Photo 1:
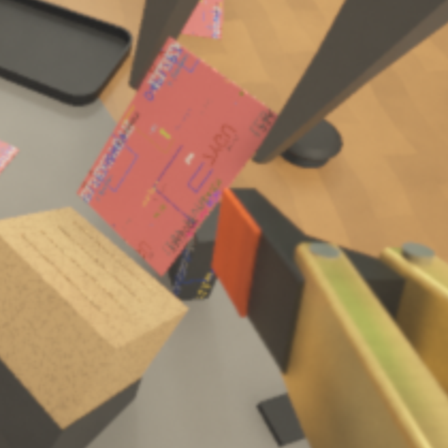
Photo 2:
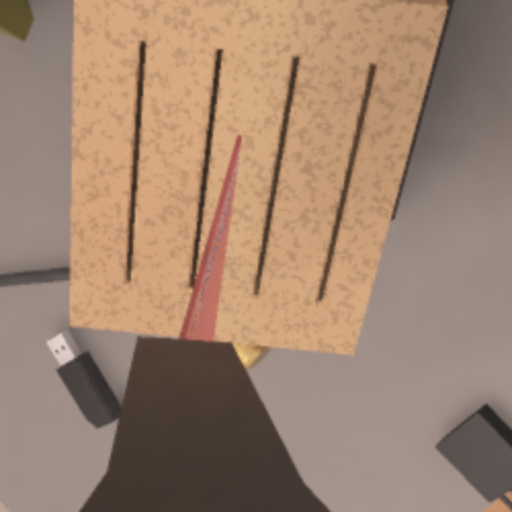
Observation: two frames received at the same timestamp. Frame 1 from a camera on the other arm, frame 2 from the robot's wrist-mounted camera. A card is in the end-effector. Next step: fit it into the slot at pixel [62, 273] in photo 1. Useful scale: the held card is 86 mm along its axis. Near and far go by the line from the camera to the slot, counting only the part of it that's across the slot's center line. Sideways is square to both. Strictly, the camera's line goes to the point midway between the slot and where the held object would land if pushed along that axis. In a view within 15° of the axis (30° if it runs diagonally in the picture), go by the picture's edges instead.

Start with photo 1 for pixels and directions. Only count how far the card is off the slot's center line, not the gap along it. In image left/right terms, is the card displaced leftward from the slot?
No

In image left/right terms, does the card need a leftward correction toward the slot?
Yes

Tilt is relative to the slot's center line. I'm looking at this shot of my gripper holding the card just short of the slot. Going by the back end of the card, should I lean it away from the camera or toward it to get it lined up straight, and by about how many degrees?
Away from the camera, 8°

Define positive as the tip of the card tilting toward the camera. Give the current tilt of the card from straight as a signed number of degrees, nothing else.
-8

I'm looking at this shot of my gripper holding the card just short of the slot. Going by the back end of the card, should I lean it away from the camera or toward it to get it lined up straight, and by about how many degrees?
Away from the camera, 8°

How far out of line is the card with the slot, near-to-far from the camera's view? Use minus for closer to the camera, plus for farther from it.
+16.9 mm

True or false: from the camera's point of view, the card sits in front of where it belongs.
False
